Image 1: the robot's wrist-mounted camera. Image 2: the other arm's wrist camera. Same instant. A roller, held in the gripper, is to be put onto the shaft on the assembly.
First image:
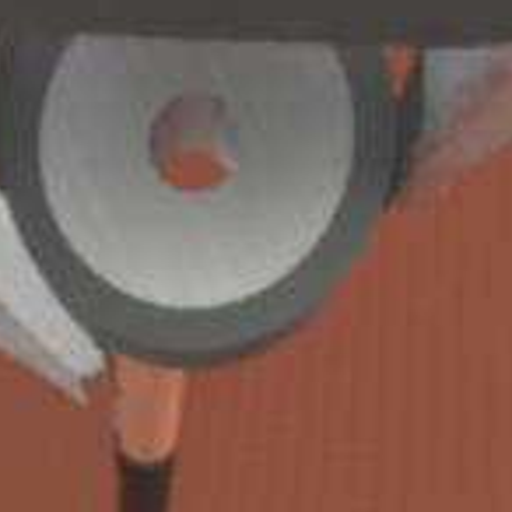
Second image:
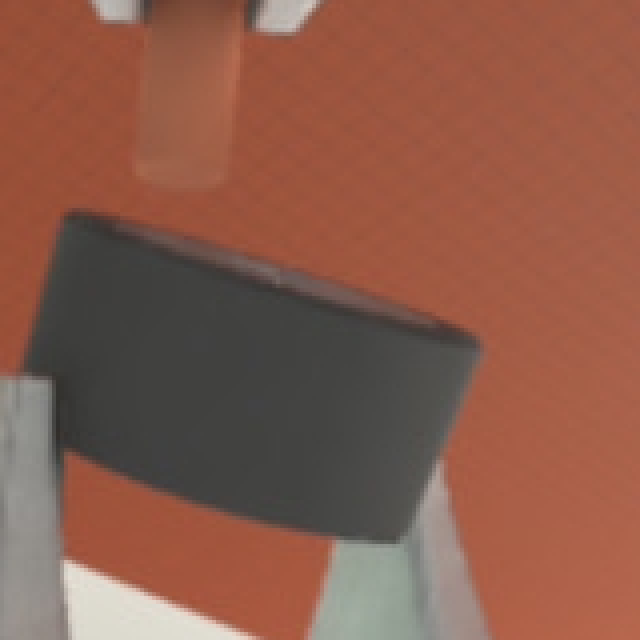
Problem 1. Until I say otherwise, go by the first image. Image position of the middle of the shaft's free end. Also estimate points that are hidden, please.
(152,312)
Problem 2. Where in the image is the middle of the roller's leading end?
(192,193)
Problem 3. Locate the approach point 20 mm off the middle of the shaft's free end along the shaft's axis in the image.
(156,228)
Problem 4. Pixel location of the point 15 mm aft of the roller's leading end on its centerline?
(194,156)
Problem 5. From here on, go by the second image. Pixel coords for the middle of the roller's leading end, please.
(273,271)
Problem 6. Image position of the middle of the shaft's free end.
(179,181)
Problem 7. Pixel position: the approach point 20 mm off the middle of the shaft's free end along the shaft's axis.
(160,373)
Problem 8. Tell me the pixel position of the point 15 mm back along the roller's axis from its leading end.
(225,413)
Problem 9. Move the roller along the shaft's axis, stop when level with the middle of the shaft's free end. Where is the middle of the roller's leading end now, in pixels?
(283,173)
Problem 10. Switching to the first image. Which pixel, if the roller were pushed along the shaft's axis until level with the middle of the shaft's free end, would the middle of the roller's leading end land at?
(188,235)
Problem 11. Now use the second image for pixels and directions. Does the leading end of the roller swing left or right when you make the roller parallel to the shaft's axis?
Left
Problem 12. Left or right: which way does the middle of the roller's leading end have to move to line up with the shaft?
Left
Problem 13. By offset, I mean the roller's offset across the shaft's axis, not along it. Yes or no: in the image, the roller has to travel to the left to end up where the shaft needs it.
Yes
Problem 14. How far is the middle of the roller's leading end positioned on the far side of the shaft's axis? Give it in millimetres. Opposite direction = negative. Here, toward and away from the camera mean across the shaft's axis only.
-6.2
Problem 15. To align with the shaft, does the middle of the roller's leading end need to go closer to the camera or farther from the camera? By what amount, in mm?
Farther, 6.2 mm
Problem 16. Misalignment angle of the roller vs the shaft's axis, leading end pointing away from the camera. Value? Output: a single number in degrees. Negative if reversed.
-13
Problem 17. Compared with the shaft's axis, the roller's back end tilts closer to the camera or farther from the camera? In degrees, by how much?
Farther, 13°
